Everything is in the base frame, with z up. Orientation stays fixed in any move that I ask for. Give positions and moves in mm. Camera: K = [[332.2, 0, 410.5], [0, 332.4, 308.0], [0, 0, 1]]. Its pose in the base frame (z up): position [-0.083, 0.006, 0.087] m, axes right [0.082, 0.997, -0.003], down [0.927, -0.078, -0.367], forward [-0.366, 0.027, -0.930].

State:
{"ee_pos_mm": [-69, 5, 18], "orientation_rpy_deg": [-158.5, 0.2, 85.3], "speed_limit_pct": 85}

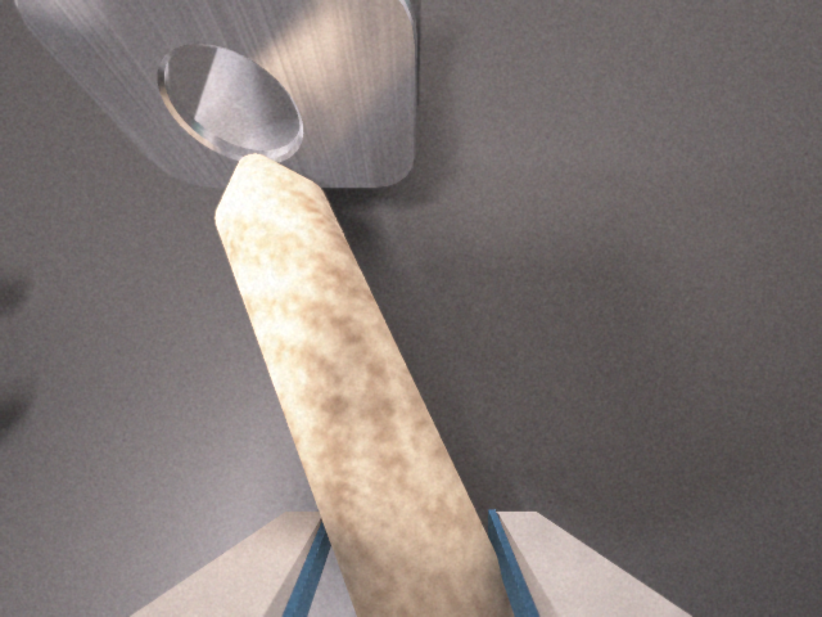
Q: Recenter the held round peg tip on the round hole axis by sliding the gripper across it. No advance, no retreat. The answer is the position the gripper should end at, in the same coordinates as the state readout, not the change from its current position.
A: [-69, 6, 29]
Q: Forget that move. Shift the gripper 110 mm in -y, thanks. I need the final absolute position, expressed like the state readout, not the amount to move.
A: [-69, -105, 18]
